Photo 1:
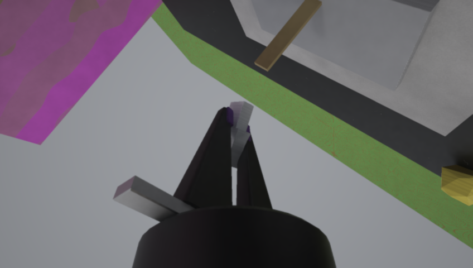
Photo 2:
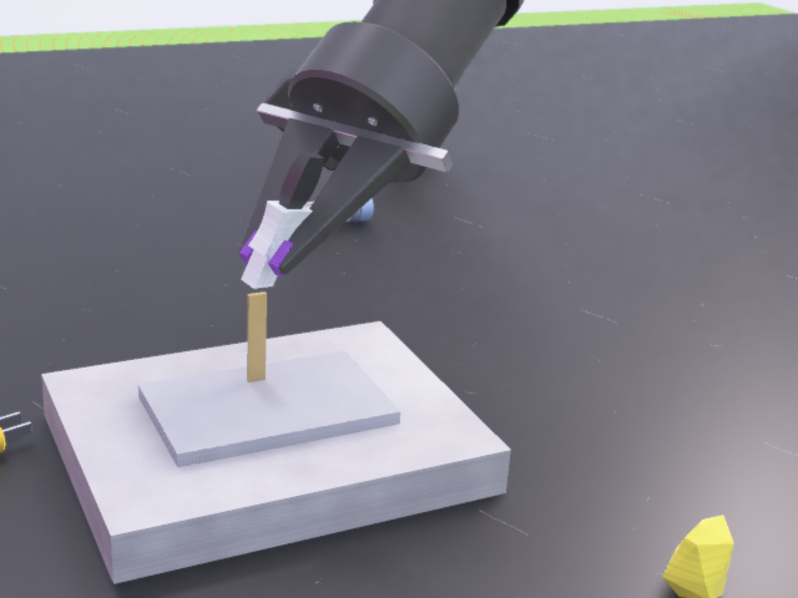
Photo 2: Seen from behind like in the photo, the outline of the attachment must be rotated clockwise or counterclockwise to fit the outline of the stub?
clockwise

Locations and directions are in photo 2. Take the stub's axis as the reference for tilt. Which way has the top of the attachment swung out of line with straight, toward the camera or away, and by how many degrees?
Away from the camera, 2.5°

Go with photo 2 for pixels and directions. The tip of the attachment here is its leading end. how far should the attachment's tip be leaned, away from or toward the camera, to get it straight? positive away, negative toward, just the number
+2.5°

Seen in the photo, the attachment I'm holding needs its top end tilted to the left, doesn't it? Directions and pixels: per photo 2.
Yes

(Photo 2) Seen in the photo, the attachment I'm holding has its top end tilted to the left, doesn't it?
No

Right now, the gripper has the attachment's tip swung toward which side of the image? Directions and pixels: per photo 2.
Left

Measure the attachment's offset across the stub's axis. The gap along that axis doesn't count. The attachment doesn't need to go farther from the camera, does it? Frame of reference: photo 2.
Yes, it does.

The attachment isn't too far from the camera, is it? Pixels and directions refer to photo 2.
No, it isn't.

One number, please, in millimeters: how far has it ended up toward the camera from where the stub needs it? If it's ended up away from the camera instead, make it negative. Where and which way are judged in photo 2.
+29 mm
